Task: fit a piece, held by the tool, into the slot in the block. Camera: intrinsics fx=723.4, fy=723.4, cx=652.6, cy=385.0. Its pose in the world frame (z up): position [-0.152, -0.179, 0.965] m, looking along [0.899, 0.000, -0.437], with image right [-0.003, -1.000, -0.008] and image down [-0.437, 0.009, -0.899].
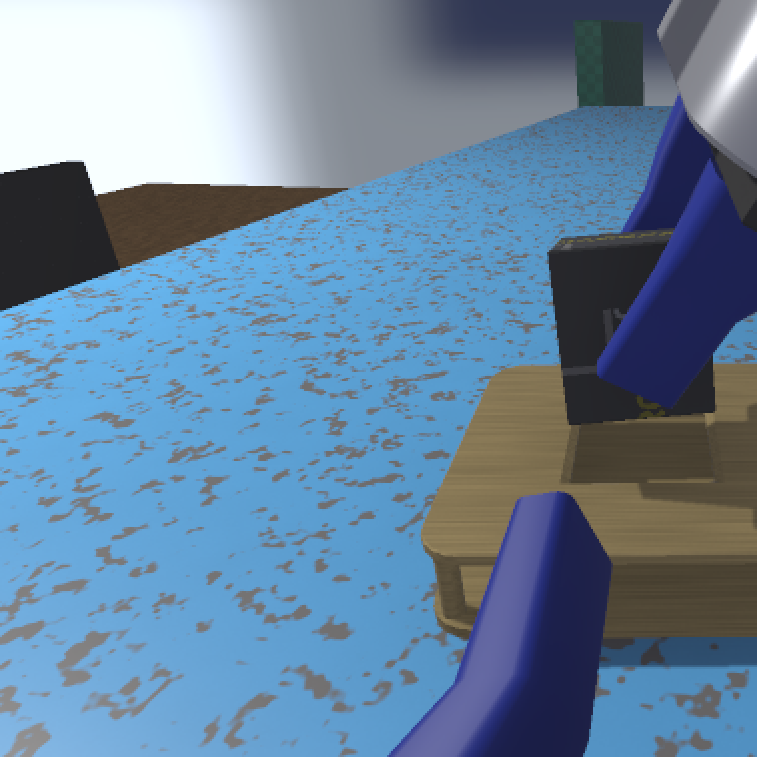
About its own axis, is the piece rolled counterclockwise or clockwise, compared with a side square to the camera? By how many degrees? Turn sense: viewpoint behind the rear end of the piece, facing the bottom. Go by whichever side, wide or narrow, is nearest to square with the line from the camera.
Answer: 0°
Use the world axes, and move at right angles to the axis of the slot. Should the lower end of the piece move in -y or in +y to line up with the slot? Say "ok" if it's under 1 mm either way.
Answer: ok
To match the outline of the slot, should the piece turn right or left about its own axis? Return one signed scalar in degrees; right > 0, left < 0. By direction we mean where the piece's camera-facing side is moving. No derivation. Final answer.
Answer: -3
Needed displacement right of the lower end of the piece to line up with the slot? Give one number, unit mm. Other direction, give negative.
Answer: 0
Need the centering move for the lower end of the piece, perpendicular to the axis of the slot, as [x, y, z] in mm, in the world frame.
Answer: [2.9, -0.4, 0.0]
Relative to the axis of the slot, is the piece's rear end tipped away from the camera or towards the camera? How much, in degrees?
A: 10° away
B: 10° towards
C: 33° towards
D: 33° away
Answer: A
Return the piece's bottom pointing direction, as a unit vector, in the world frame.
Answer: [-0.16, -0.07, -0.98]
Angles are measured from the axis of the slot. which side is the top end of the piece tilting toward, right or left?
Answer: left
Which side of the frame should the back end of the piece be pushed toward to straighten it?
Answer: Right
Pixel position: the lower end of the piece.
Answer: (640, 398)
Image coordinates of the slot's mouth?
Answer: (643, 441)
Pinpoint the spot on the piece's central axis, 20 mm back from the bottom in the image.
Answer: (633, 315)
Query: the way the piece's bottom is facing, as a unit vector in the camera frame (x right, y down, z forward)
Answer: [0.08, 0.96, 0.28]
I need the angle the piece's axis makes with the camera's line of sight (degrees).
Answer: 73
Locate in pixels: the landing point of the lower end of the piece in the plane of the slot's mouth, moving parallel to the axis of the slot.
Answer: (641, 447)
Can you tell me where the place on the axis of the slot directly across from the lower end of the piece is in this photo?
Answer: (642, 392)
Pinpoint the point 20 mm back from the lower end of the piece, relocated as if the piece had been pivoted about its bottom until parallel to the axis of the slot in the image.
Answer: (639, 319)
